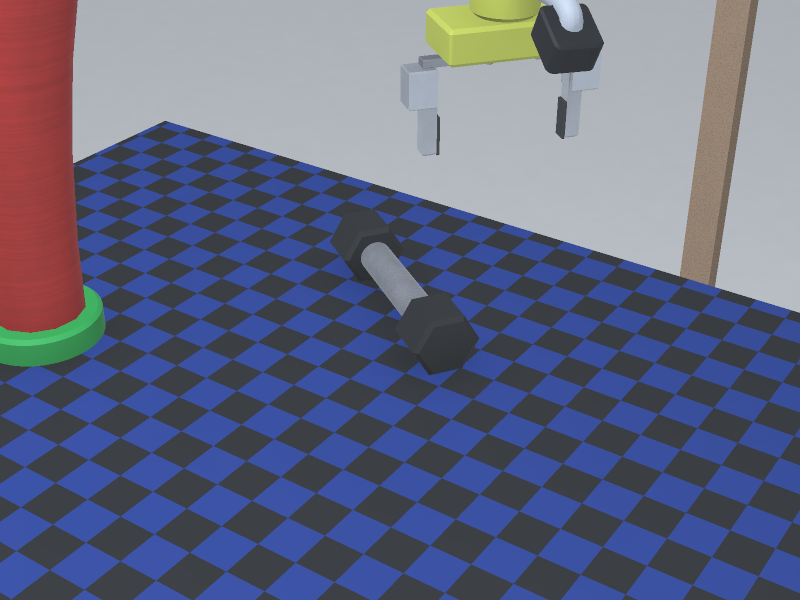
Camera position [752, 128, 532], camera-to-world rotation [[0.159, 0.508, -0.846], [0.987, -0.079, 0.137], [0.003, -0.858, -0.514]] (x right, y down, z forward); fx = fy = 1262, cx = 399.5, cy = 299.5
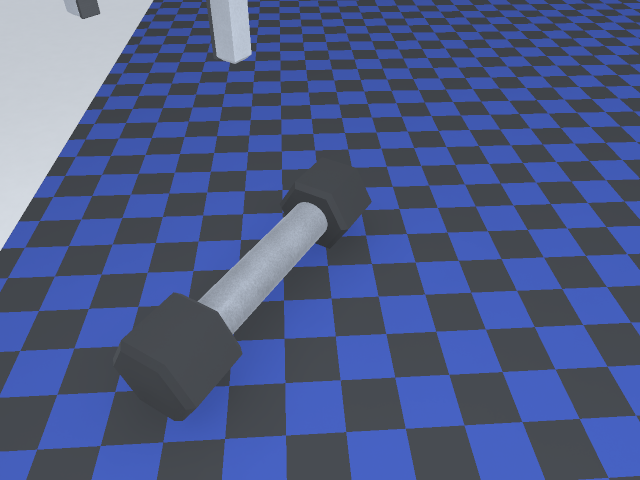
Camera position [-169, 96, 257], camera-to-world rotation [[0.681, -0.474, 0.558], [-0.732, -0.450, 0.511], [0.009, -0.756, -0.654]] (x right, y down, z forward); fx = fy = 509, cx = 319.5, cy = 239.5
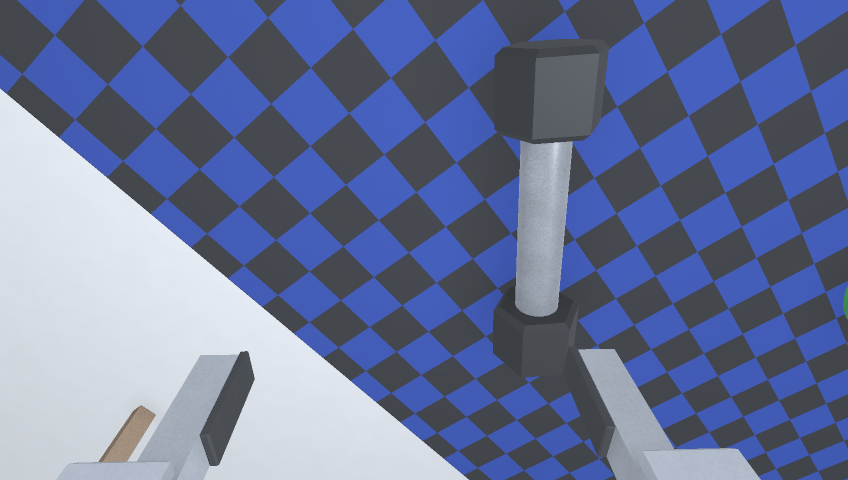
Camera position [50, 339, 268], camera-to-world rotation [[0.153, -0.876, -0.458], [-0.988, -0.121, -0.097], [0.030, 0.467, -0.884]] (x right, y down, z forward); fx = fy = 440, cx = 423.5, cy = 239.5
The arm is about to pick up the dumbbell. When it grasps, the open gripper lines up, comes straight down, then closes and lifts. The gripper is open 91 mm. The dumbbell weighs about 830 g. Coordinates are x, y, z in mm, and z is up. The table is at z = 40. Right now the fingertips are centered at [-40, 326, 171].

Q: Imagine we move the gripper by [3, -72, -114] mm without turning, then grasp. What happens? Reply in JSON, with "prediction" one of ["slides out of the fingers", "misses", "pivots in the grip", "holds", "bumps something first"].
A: {"prediction": "holds"}

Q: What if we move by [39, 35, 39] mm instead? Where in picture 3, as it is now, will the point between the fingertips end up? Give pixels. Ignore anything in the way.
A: [233, 333]

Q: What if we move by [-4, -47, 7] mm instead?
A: [568, 403]

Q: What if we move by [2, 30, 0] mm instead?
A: [306, 345]

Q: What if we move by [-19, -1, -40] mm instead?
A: [405, 326]
